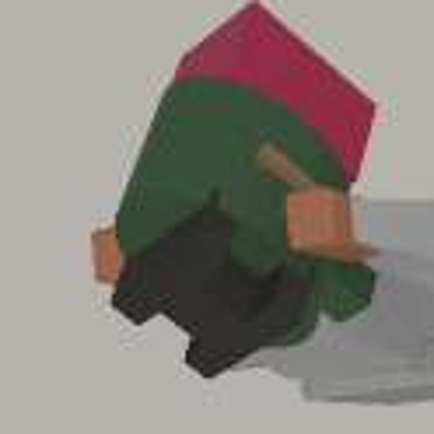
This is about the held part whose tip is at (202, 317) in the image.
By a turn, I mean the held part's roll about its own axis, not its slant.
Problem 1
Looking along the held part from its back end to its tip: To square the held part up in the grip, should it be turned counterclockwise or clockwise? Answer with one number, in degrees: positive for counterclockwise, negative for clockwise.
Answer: 23.8
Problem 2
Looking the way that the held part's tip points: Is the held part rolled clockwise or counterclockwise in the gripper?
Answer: clockwise
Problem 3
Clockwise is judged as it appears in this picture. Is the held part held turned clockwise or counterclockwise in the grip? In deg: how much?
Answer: counterclockwise, 23.8°
